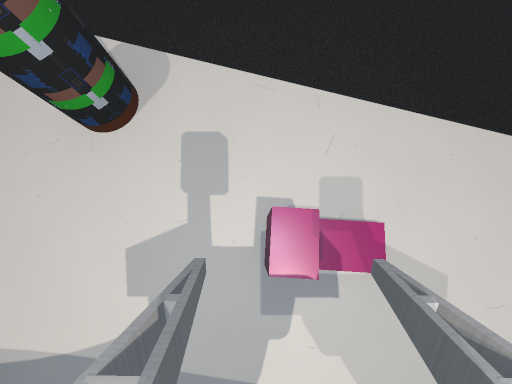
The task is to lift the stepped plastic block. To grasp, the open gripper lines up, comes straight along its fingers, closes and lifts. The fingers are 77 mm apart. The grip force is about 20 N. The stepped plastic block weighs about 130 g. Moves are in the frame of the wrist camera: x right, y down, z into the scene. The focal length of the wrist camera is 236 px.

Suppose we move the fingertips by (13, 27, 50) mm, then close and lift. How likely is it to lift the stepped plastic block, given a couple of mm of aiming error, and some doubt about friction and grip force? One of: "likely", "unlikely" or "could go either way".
could go either way

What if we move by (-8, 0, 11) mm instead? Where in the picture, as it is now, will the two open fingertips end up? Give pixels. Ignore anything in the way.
(194, 258) and (344, 259)

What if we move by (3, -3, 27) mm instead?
(220, 246) and (354, 247)

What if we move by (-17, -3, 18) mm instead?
(181, 249) and (324, 250)
